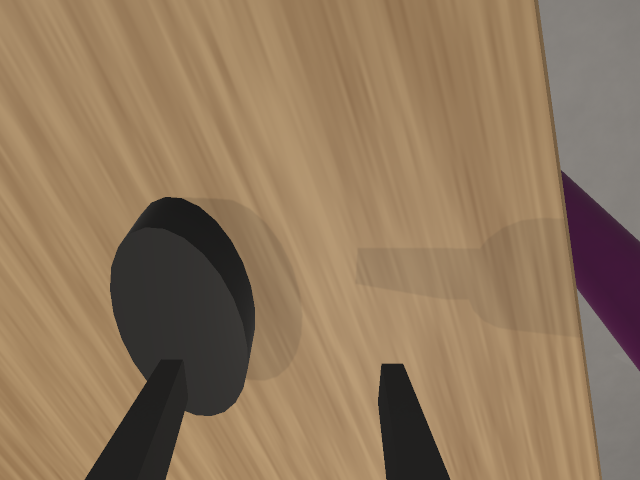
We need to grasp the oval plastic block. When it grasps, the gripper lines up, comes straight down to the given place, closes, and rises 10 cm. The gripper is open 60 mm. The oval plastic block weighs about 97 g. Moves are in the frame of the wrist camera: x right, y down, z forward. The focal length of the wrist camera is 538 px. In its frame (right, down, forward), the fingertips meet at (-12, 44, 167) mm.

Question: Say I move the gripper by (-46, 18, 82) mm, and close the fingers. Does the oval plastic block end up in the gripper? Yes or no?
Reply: Yes

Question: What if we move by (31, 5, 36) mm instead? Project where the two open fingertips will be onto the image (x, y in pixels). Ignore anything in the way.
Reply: (292, 366) and (451, 369)

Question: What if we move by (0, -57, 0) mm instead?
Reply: (185, 194) and (379, 198)
